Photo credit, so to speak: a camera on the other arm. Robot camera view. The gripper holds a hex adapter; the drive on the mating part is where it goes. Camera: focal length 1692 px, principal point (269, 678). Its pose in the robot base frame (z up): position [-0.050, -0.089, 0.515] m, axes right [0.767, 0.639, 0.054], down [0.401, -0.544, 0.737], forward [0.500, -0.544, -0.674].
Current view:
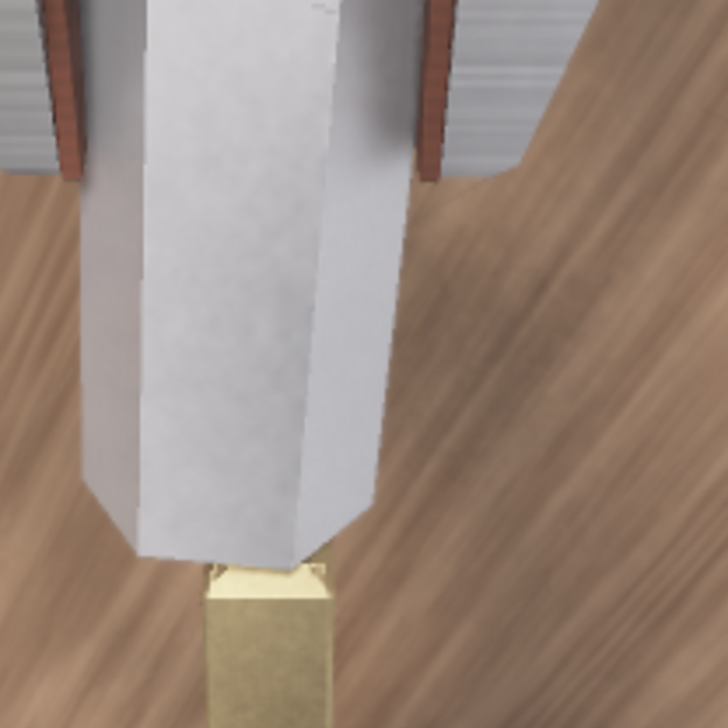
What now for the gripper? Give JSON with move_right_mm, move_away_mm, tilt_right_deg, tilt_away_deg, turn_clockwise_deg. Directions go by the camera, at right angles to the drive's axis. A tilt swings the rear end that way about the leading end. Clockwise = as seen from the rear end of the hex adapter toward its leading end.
{"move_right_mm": 3.1, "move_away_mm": -4.5, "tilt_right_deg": -3, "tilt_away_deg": 2, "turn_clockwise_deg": -3}

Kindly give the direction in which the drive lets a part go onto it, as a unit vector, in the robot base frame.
[0.62, -0.76, 0.20]

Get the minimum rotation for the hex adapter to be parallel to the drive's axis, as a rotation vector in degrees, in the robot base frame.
[-2, -1, 3]

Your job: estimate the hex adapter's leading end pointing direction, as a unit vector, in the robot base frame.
[0.58, -0.80, 0.15]

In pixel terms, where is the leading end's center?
(226, 494)

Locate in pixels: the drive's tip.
(269, 541)

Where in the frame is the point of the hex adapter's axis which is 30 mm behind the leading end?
(248, 91)

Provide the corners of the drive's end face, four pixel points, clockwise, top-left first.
(217, 513), (322, 514), (323, 570), (213, 569)

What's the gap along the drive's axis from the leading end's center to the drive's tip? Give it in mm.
1.3 mm

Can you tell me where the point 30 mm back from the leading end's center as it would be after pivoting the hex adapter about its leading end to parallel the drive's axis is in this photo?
(219, 84)

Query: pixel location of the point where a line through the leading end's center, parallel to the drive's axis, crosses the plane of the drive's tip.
(227, 509)
